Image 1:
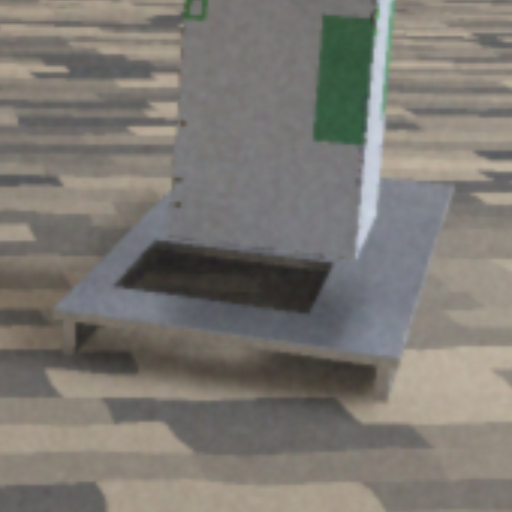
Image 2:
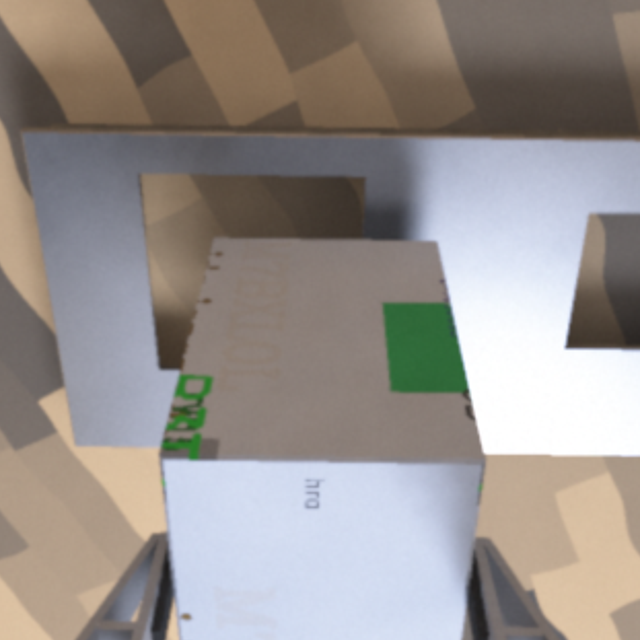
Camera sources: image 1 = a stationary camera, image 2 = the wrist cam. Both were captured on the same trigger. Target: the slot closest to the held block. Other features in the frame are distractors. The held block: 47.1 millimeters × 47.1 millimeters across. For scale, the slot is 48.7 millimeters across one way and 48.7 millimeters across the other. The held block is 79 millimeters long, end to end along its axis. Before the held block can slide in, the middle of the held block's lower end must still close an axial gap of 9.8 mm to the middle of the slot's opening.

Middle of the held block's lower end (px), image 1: (275, 227)
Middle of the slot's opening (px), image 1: (226, 274)
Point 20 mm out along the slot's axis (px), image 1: (232, 199)
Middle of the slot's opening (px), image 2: (255, 279)
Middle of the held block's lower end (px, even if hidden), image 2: (324, 336)
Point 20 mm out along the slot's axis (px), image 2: (249, 320)
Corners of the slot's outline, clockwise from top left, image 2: (138, 173), (365, 176), (358, 372), (158, 369)
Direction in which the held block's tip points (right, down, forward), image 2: [0.01, -0.58, 0.82]
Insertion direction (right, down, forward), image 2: [0.01, -0.58, 0.82]
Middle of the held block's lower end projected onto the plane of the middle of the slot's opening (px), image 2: (324, 316)
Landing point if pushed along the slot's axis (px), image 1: (272, 263)
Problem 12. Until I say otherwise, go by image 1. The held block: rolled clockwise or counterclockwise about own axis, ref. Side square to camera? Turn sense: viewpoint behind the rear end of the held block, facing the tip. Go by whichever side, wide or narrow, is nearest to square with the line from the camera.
Clockwise
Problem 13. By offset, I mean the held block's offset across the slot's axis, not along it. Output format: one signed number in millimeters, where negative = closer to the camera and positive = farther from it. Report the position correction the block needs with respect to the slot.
-14.4
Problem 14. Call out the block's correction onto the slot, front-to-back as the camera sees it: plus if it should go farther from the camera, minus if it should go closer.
-14.4 mm
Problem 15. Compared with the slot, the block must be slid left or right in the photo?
Left
